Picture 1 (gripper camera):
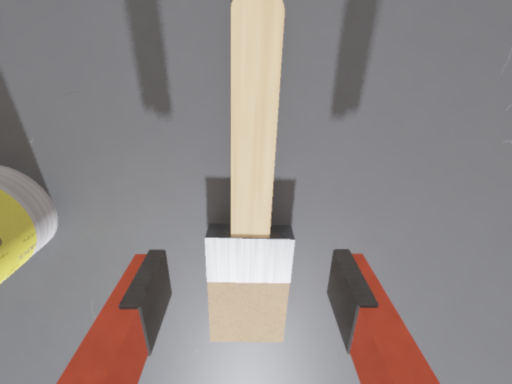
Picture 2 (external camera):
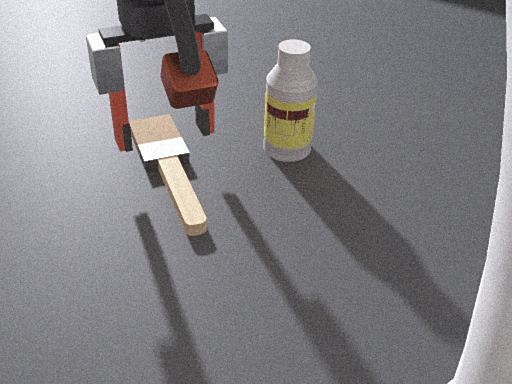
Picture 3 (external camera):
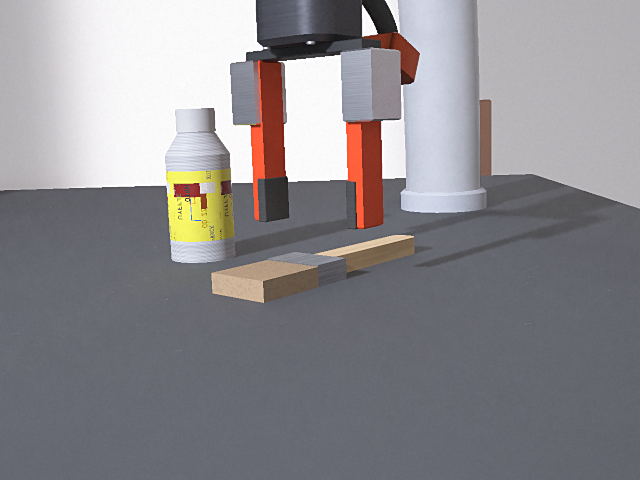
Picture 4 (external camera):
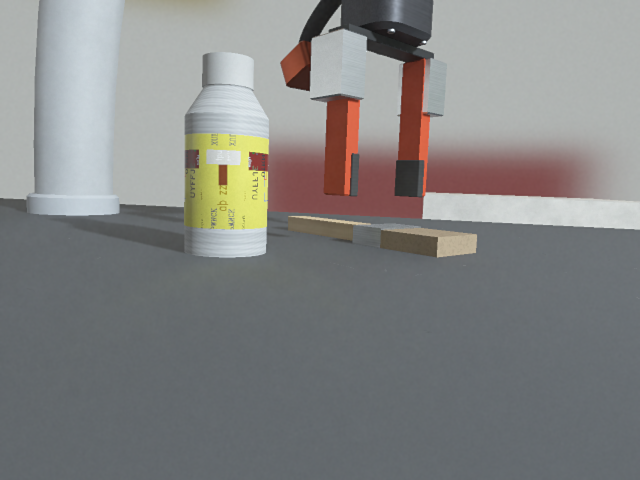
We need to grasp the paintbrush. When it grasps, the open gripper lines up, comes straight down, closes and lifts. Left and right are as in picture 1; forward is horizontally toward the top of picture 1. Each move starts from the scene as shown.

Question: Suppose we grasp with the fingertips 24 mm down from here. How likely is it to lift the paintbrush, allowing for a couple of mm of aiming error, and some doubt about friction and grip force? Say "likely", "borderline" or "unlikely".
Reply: likely

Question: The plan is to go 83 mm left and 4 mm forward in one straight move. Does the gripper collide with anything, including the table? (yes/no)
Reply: yes

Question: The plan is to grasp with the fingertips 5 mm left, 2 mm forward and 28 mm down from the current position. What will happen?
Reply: It's held firmly, and lifts cleanly.

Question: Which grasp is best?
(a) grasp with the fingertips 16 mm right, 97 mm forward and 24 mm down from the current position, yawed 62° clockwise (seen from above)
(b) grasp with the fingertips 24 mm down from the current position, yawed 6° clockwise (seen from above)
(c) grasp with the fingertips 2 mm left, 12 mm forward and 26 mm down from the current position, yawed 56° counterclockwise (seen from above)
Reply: (b)

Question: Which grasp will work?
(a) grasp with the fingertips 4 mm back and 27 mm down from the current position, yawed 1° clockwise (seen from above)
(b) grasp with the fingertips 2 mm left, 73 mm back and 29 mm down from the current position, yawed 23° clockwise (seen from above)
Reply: (a)

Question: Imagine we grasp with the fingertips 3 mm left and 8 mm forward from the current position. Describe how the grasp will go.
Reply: The fingers miss it, and close on air.

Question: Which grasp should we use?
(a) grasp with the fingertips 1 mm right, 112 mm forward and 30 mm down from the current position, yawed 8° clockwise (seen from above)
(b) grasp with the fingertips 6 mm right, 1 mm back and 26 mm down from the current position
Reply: (b)

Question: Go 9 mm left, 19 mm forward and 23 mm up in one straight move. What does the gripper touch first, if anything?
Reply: Nothing

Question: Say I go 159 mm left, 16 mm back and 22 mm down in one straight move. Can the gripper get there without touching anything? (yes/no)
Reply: no

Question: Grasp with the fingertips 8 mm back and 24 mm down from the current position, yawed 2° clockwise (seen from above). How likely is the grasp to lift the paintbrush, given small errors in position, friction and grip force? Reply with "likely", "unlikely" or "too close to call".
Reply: likely

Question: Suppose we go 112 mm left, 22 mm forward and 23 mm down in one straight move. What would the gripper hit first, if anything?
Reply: The bottle
